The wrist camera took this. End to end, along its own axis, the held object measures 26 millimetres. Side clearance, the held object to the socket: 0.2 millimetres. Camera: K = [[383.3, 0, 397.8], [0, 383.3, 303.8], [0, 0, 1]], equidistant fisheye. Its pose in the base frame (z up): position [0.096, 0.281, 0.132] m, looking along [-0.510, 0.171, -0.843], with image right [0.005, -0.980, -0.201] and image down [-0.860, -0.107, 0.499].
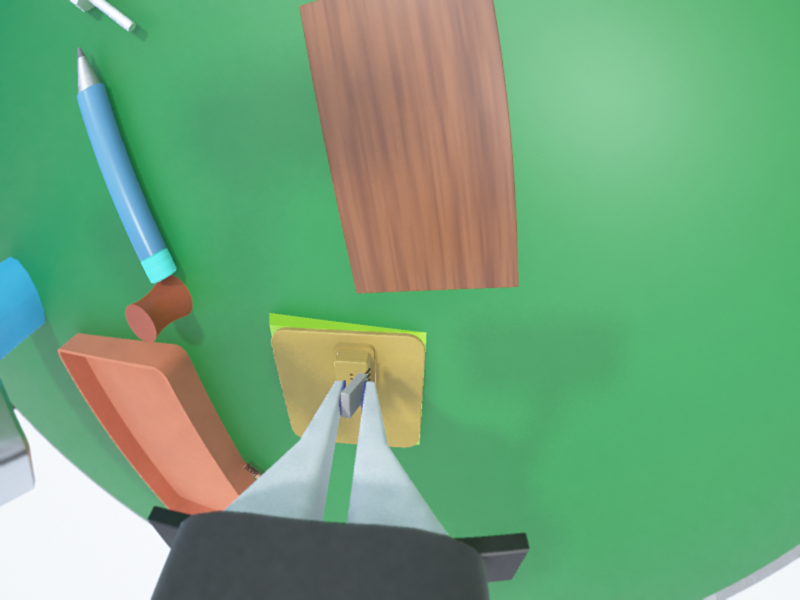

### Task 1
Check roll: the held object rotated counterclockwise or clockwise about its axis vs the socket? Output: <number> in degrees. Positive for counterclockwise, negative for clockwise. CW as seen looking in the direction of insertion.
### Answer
0

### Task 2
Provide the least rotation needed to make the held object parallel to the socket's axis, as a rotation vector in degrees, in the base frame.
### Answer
[14, -13, -2]

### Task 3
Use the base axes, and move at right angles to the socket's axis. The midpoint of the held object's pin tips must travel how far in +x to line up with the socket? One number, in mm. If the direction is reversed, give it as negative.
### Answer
-7.3

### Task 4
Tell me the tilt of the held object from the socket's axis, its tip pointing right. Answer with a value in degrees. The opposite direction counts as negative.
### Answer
16

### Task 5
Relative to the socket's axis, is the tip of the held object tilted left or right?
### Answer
right

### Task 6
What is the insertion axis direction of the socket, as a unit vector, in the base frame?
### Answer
[0.00, 0.13, -0.99]

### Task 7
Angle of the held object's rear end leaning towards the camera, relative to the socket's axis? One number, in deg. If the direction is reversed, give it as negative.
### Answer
10

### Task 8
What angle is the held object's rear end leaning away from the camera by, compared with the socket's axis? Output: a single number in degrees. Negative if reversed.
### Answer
-10

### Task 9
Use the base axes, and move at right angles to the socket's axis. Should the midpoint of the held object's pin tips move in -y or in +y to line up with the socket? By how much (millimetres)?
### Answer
+y, 8.9 mm

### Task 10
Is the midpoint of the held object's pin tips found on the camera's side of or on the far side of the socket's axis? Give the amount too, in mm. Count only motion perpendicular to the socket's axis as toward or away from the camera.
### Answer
camera's side, 9.1 mm

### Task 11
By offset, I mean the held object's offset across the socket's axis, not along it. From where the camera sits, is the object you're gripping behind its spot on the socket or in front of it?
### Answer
In front
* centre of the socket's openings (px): (352, 381)
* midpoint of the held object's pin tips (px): (369, 376)
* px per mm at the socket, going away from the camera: 1.6
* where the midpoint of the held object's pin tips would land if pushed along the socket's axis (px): (370, 370)
